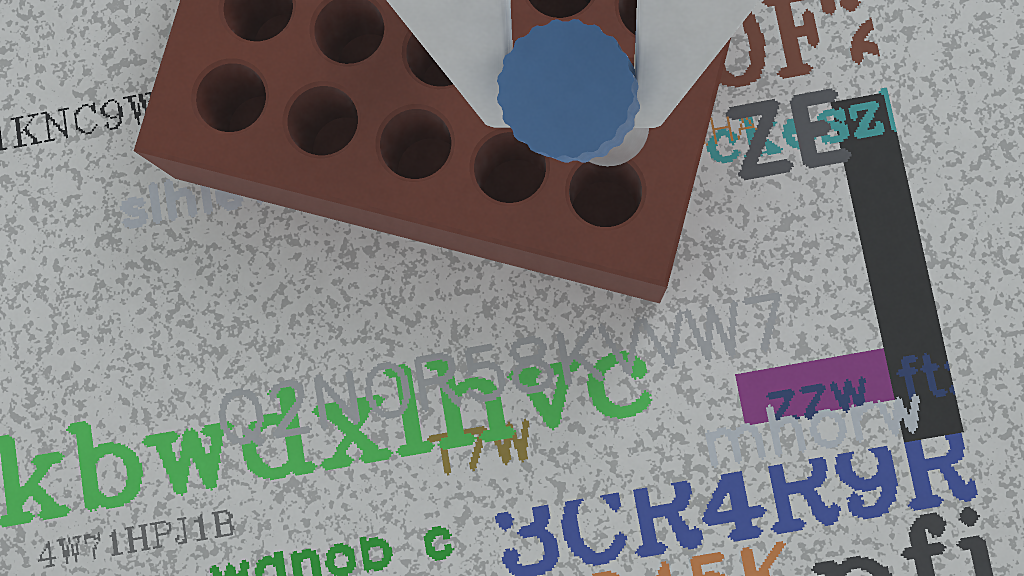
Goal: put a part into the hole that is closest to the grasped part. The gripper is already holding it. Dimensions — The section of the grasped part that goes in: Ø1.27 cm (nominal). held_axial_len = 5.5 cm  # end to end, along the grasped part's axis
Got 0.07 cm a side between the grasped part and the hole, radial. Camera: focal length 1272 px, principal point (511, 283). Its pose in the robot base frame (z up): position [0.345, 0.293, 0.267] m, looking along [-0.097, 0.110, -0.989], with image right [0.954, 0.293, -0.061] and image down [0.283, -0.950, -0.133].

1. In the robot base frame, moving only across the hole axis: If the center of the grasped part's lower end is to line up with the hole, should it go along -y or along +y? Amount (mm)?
0.9 mm -y

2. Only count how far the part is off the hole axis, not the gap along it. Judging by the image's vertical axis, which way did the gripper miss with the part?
Up

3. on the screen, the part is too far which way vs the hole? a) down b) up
b

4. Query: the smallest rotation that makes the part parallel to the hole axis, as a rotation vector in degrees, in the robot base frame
[-12, 3, 0]

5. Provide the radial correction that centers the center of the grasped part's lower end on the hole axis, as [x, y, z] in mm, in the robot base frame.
[0.3, -0.9, 0.0]

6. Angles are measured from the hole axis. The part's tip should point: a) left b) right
a

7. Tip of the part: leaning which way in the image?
Right

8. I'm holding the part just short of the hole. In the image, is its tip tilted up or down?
Up

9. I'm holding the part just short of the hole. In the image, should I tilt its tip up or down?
Down

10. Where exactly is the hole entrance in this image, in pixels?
(605, 190)

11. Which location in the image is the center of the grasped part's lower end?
(609, 126)

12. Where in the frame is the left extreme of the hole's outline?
(569, 190)

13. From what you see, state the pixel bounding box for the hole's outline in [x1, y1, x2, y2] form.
[569, 155, 642, 226]

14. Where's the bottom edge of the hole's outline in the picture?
(606, 226)

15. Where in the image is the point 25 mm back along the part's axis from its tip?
(592, 112)

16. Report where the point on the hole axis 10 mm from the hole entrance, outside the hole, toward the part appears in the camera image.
(606, 179)

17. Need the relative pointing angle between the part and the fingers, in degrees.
40

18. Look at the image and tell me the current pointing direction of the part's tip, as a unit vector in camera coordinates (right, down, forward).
[0.17, -0.05, 0.98]

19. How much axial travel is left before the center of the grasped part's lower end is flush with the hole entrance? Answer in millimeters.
Can't tell exactly from nearly end-on: roughly 32 to 58 mm. A look from the side would help.

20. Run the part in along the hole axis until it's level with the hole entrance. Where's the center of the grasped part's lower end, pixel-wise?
(605, 185)

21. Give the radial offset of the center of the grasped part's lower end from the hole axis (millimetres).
0.9
